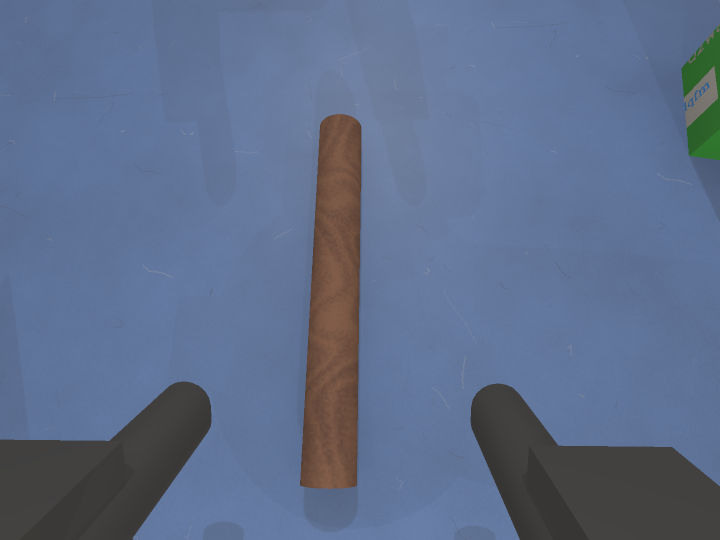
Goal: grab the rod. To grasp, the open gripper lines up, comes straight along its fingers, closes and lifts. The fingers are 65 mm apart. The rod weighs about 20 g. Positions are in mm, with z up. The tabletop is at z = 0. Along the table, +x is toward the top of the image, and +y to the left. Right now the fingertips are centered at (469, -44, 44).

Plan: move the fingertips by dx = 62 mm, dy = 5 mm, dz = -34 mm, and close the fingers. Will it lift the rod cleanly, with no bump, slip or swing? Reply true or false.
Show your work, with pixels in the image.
Open fingertips: (249, 242) and (421, 241)
Their height above the table: 10 mm
Way in: clear.
The fingers overlap it by 14 mm from their tips.
Width at the pads: 17 mm
Once gripped, the pads press on it about 5° from head-on.
Weight: about 20 g
Center of mass: (335, 279)
The pads can hold that.
Answer: true
